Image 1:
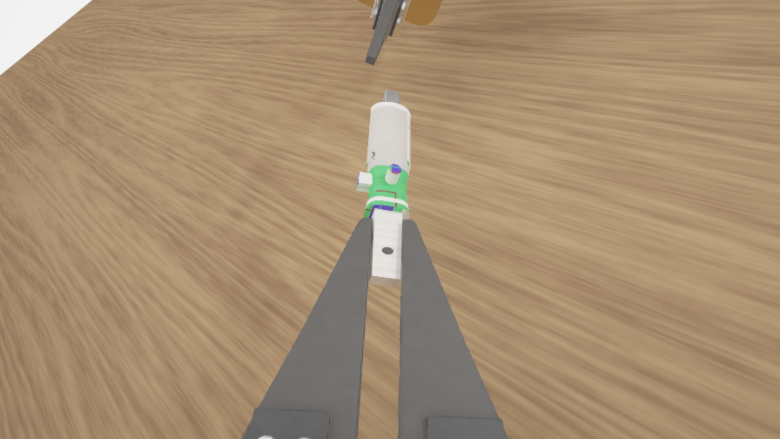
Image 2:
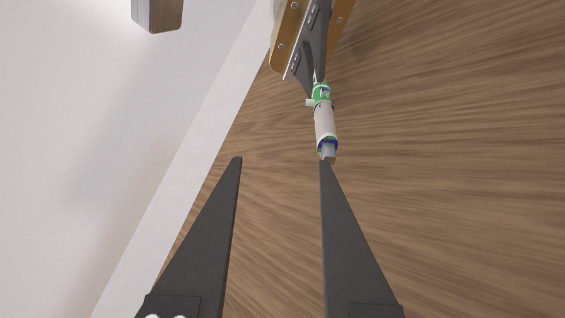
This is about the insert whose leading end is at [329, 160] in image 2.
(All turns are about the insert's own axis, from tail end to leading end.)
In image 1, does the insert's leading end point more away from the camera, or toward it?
away

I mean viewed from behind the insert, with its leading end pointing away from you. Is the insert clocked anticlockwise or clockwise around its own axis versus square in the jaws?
clockwise

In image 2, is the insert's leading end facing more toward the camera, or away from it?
toward

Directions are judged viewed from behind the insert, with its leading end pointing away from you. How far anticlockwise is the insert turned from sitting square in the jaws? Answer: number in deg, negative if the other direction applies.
-12

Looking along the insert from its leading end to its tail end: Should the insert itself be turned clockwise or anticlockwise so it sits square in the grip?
clockwise
